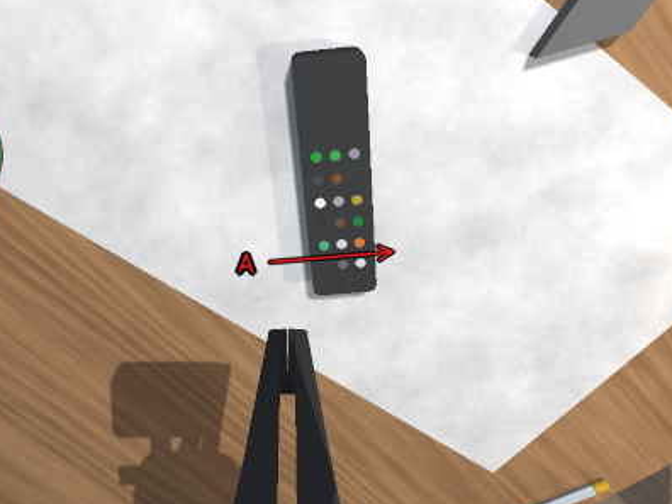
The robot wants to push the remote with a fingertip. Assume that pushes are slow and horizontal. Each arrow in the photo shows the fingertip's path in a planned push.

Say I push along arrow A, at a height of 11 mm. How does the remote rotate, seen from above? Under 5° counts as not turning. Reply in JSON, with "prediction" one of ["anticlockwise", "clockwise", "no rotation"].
{"prediction": "anticlockwise"}
